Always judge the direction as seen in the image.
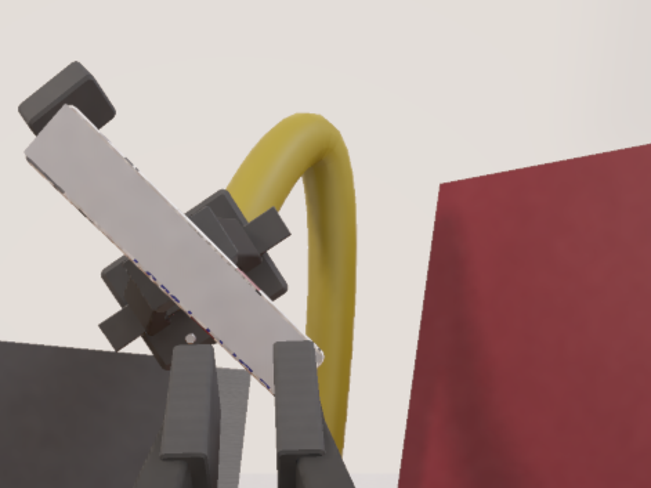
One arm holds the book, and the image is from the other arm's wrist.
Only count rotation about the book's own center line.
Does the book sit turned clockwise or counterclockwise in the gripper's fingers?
counterclockwise
